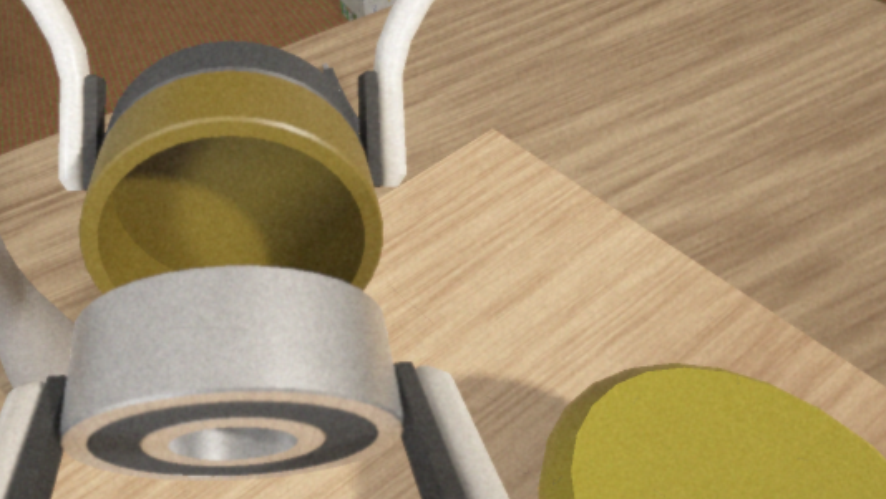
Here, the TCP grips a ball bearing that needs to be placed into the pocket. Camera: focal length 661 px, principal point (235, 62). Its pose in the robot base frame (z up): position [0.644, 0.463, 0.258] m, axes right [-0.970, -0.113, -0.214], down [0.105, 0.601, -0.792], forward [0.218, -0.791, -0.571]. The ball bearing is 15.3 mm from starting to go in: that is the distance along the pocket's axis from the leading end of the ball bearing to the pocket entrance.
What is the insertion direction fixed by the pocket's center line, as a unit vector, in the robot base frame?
[0.14, -0.98, -0.14]
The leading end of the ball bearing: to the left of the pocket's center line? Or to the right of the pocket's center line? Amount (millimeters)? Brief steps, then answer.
Leading end at (229, 335), pocket at (231, 247)
Gap along the axis ≈ 15.3 mm
Pushed straight in, it lands at (231, 247)
Its miss has a component of 0.0 px to the right
Scale that way ≈ 7.01 px/mm
Offset = 0.0 / 7.01 = 0.0 mm
So: 0.0 mm
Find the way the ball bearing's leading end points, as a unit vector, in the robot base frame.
[0.11, -0.97, 0.20]
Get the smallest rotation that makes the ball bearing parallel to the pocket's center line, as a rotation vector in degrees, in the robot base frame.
[20, 3, 2]
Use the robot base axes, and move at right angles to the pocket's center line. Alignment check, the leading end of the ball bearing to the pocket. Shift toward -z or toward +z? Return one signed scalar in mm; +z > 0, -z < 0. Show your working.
Move to the right ≈ 0.0 mm, along [-0.97, -0.11, -0.23]
Move further from the camera ≈ 0.0 mm, along [0.21, 0.17, -0.96]
z: 0.0 × -0.23 + 0.0 × -0.96 = 0.0 mm
So: 0.0
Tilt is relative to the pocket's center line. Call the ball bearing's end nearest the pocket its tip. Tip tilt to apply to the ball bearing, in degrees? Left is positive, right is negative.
-3°
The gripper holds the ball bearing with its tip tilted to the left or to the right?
The tip is tilted to the left.
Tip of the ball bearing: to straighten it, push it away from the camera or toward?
Away
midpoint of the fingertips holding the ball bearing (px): (231, 389)
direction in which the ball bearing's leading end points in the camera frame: [-0.04, -0.73, 0.68]
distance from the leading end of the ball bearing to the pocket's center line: 0.0 mm
